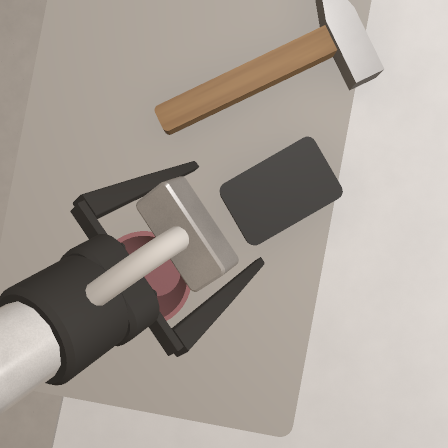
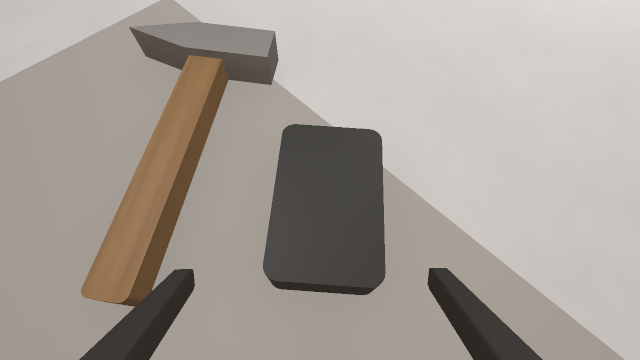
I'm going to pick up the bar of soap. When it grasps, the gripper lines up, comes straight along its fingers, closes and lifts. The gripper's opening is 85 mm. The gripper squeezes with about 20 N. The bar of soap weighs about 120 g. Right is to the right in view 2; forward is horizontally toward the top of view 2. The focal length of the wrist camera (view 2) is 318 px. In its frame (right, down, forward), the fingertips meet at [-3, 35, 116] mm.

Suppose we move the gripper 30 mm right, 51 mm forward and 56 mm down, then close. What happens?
A finger hits the bar of soap on the way in.

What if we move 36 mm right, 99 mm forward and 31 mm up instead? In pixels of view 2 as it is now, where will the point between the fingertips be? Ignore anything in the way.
[399, 21]

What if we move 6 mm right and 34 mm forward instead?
[327, 193]
